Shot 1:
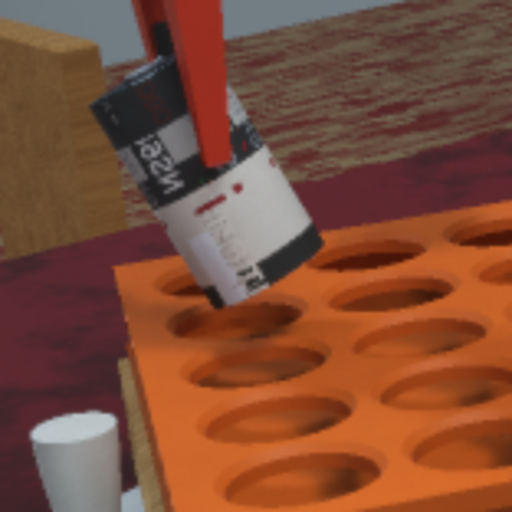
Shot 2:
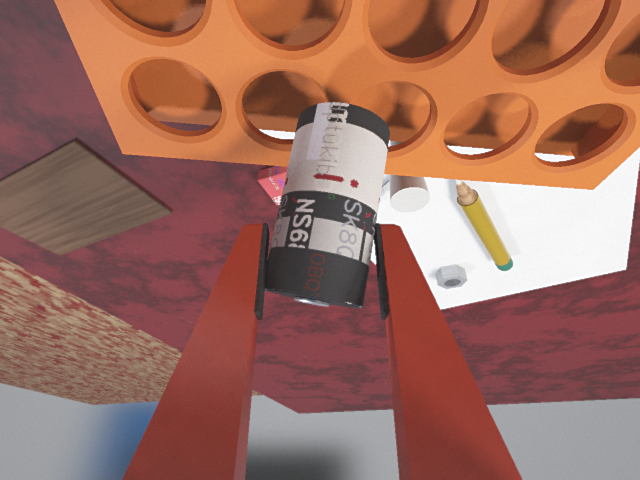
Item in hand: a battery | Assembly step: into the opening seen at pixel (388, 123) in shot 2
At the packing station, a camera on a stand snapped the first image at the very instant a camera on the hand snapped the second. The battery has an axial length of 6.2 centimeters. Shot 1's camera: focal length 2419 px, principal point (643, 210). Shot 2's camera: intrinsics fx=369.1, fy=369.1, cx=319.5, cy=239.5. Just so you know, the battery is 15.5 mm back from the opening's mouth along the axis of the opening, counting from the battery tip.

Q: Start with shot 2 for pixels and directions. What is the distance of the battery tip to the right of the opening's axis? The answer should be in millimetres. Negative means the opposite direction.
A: -16.9

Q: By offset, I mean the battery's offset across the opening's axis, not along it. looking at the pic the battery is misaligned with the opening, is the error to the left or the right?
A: to the left

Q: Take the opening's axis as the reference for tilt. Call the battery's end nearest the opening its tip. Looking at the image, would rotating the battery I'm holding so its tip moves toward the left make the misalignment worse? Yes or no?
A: No

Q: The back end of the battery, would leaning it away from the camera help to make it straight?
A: No

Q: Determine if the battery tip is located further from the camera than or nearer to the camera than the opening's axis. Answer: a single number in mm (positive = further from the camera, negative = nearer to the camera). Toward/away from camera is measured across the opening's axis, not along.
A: -13.8
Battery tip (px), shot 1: (269, 276)
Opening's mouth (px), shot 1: (255, 361)
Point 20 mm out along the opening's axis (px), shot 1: (244, 286)
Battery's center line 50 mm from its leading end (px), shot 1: (167, 109)
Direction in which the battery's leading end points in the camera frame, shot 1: [0.49, 0.85, 0.20]
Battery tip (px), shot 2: (343, 129)
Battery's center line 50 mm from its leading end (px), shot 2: (318, 266)
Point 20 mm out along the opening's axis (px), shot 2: (394, 159)
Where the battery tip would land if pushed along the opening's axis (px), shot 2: (342, 101)
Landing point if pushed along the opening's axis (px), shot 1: (277, 333)
